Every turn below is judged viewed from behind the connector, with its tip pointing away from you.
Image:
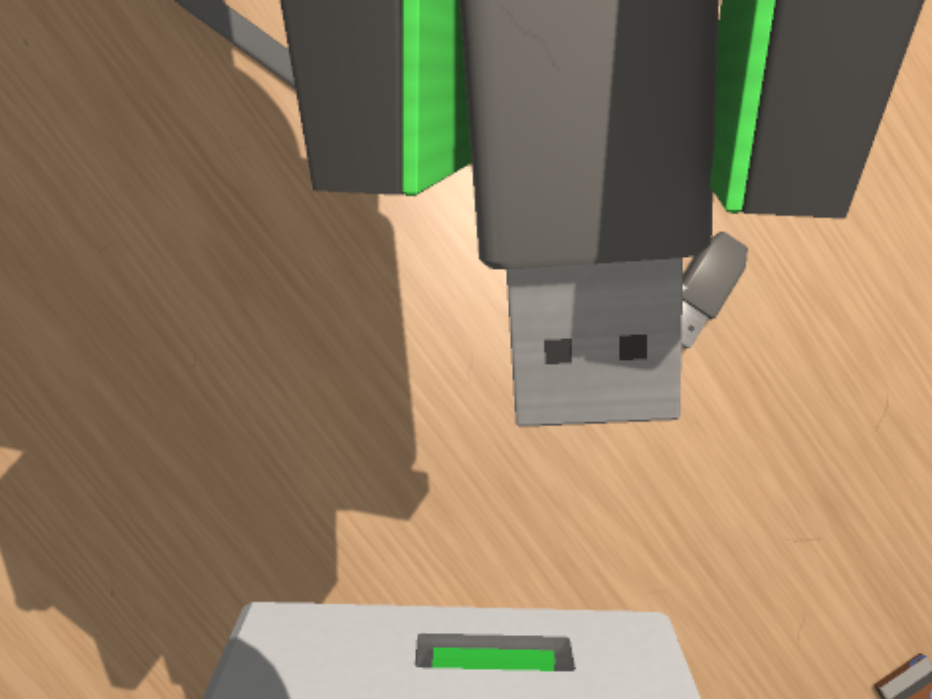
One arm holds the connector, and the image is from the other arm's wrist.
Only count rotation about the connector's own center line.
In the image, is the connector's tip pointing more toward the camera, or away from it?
Away
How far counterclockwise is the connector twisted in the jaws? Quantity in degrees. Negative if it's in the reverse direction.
5
